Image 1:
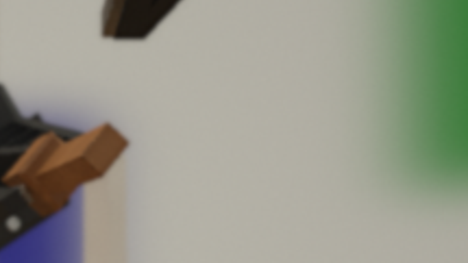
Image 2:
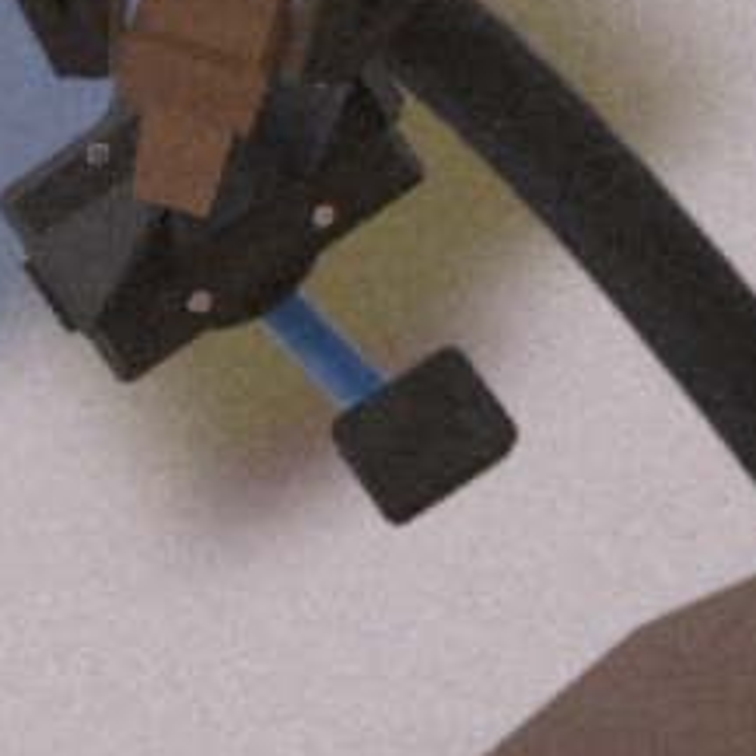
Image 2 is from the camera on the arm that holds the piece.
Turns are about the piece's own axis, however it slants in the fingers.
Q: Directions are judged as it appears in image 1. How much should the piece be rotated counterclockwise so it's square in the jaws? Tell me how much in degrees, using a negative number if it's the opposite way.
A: -16
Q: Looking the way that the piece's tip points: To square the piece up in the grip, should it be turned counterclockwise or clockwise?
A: counterclockwise
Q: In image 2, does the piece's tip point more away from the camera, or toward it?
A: away
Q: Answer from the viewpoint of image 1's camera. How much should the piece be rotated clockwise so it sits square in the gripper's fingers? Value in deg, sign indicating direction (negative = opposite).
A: 16
